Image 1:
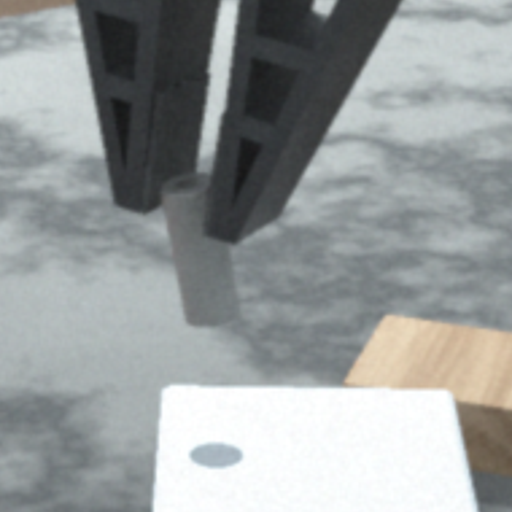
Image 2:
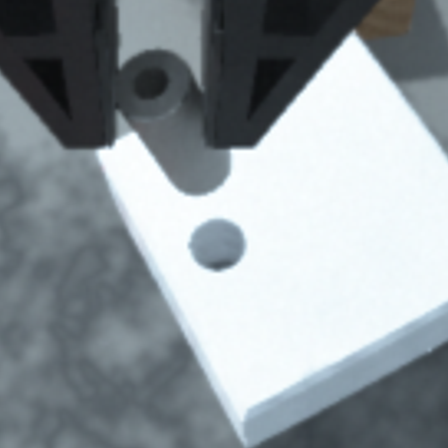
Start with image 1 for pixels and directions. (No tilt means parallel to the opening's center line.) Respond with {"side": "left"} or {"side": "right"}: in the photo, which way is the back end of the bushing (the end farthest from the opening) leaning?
{"side": "left"}
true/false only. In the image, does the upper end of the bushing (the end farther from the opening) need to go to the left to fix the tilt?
false
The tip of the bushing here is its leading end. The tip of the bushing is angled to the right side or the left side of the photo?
It is angled to the right side.
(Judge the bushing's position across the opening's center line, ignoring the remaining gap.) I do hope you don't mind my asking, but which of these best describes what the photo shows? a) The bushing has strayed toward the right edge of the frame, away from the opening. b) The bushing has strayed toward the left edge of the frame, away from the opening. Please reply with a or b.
b
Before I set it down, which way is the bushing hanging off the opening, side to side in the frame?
Left
